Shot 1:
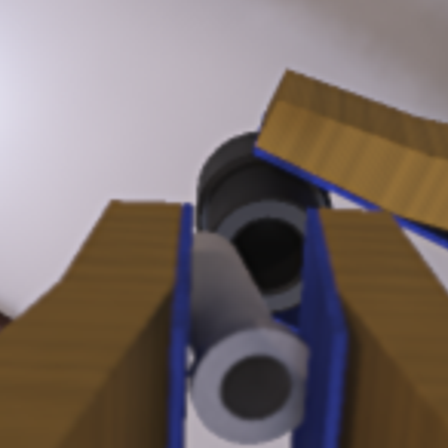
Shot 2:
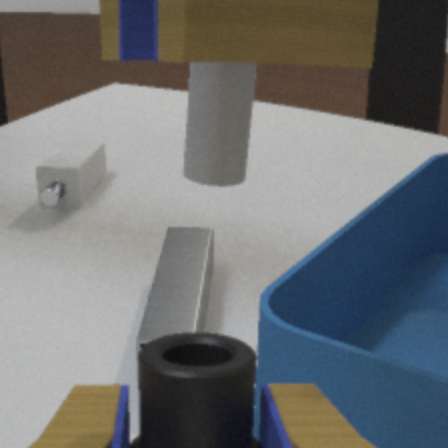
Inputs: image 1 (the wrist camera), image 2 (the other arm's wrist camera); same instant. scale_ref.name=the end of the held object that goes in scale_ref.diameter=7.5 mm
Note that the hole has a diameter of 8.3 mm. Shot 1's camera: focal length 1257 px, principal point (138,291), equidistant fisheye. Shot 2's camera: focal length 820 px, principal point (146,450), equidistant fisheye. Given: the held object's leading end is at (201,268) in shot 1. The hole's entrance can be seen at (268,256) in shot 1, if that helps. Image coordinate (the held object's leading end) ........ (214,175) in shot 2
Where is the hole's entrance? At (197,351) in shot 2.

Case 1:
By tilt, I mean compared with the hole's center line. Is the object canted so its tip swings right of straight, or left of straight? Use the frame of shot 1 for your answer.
Left
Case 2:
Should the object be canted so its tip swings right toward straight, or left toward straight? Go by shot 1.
Right
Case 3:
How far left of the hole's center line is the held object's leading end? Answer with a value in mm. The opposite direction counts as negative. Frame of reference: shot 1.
7
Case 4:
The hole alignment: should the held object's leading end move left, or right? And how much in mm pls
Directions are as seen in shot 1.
right, 7 mm
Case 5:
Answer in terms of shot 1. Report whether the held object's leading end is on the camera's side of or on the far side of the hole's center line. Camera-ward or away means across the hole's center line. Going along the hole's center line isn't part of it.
camera's side
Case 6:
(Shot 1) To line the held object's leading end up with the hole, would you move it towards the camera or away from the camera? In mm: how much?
away, 6 mm
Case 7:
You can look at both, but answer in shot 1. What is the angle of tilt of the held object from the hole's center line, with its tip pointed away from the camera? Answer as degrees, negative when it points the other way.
-1
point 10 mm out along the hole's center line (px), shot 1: (271,290)
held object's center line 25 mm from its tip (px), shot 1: (254,385)
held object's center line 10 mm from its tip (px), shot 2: (221,95)
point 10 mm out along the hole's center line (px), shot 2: (197,268)
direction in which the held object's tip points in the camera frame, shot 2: [-0.05, 0.79, 0.61]
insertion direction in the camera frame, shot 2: [0.02, 0.88, 0.47]
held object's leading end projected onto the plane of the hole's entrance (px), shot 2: (212,325)
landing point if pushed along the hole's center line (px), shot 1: (203,206)
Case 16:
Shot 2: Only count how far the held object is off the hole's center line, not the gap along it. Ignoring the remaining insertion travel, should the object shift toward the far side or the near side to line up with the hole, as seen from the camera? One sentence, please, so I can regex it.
It should shift toward the near side.
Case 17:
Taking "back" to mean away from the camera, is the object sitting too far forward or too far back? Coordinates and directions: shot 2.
too far back
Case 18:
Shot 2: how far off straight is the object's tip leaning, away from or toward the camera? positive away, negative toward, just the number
+10°
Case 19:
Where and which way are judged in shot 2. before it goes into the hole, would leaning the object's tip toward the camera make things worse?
no
